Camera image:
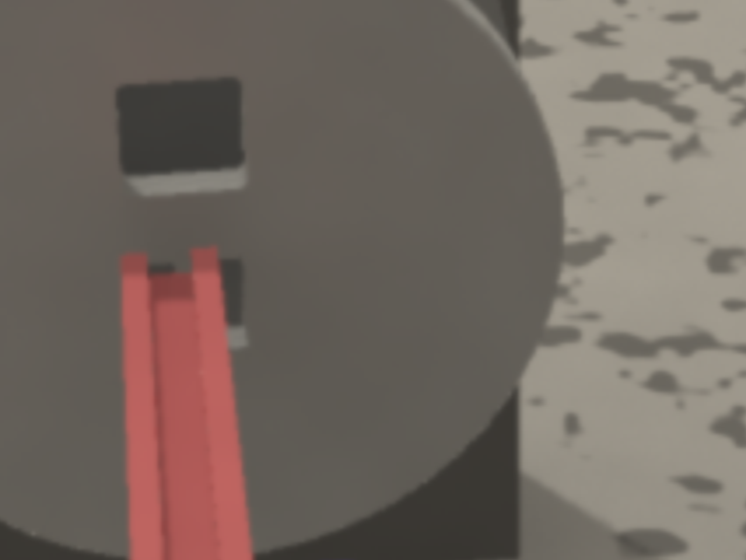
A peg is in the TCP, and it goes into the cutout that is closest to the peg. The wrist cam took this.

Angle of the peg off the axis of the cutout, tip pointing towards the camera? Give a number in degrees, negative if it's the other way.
-4.9

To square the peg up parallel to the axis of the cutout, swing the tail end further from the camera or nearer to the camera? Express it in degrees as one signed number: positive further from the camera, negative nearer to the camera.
4.9

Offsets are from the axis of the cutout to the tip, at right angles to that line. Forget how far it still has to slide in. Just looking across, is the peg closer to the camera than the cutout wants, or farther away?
closer

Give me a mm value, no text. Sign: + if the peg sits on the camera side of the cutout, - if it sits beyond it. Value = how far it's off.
6

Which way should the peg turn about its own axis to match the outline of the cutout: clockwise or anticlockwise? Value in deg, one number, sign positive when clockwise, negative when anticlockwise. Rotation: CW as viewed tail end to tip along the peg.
0.6

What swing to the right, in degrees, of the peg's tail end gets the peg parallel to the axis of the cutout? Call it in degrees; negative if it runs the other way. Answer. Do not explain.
0.1

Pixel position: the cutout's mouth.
[192, 306]

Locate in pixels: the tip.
[171, 290]

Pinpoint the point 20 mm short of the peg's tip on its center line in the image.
[179, 396]

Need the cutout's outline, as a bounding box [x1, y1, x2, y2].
[137, 258, 246, 353]

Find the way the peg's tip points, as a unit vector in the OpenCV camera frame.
[-0.06, -0.34, 0.94]

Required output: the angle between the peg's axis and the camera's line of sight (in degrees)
26.8

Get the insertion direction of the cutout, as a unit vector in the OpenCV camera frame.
[-0.07, -0.41, 0.91]

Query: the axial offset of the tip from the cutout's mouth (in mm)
6

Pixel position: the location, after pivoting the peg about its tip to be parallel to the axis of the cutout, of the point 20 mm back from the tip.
[181, 413]

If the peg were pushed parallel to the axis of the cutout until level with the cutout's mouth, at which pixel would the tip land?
[169, 255]
